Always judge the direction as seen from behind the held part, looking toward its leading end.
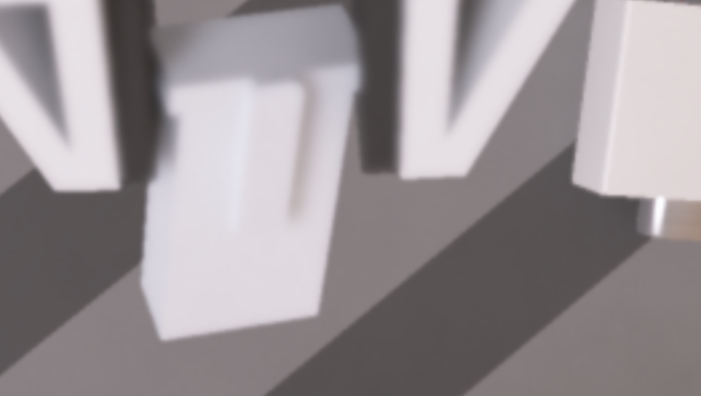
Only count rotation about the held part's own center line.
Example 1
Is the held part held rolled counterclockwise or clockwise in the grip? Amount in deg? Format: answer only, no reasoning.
counterclockwise, 15 deg

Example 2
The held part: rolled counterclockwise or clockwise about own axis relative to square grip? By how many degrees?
counterclockwise, 15 deg
